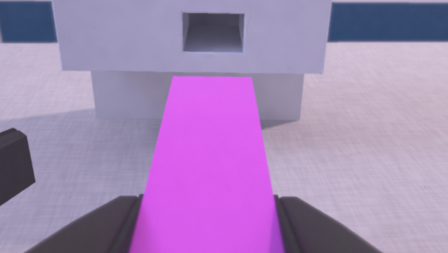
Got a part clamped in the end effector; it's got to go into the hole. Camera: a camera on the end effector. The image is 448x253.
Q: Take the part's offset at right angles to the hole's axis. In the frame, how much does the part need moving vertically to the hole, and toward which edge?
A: 1.4 mm, toward the top edge

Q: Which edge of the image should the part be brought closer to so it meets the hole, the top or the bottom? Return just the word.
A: top

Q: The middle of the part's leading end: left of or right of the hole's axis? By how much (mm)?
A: Right, 0.3 mm

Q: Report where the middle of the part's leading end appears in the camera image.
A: (212, 98)

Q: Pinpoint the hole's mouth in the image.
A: (213, 33)

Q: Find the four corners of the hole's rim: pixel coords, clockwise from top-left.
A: (182, 13), (244, 14), (243, 53), (182, 52)

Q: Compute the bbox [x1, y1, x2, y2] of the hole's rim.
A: [182, 13, 244, 53]

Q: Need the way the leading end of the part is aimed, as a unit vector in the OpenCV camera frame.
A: [-0.02, -0.47, 0.88]

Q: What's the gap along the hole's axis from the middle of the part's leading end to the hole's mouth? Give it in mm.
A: Hard to tell when looking along the axis: roughly 68 to 91 mm. A look from the side would settle it.

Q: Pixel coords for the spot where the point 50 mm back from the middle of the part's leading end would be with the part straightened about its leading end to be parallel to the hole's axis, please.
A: (209, 186)
